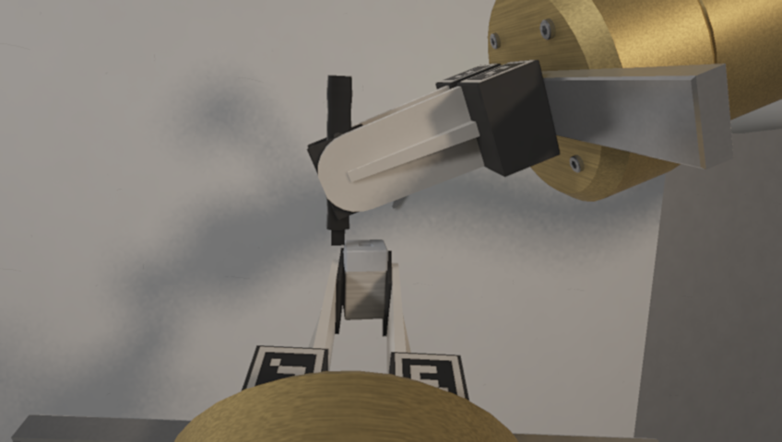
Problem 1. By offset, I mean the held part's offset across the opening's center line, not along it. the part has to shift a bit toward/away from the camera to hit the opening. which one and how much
away, 1.6 mm

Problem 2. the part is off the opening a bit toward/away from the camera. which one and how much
toward, 1.6 mm

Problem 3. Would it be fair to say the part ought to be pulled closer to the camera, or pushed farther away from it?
pushed

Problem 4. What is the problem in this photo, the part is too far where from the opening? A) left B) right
A

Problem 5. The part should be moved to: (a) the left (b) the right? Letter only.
b
